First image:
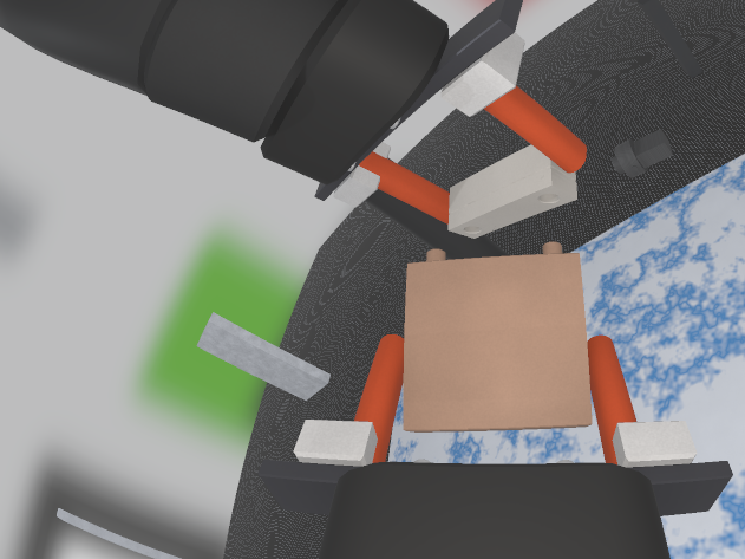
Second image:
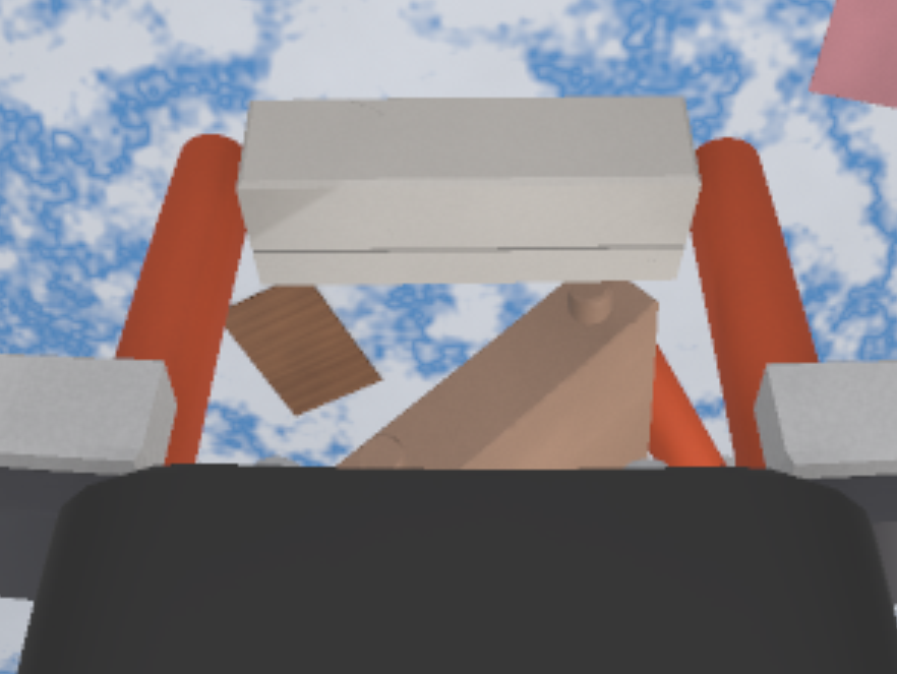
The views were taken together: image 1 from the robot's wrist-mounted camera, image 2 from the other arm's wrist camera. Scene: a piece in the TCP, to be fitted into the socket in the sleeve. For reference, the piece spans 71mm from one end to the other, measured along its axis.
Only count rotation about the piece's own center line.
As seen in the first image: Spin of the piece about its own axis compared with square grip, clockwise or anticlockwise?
anticlockwise
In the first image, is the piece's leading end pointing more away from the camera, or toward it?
away
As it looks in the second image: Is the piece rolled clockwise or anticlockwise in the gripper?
clockwise
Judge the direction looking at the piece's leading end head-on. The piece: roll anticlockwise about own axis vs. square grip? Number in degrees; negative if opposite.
-5
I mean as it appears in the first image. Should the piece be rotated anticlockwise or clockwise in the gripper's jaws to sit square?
clockwise
